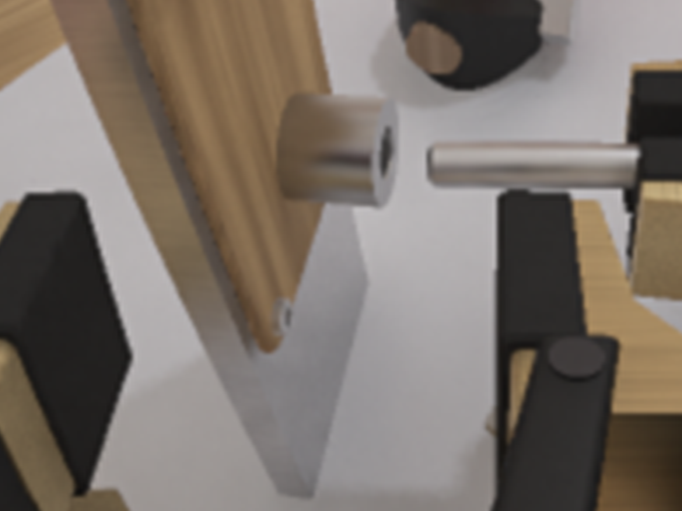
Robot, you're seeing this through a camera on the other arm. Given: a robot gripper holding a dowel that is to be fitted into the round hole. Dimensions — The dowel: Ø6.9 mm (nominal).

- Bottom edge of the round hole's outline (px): (384, 178)
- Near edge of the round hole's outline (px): (380, 152)
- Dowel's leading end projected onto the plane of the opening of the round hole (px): (385, 161)
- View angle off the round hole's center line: 77°

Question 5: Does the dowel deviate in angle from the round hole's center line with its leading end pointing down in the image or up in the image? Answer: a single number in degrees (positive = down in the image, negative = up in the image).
+4
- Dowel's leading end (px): (427, 164)

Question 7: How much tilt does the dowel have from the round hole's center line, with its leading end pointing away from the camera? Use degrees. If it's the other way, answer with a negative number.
-5
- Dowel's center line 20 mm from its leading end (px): (561, 165)
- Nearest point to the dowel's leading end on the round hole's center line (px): (428, 156)
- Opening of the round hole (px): (386, 152)
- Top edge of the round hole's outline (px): (388, 127)
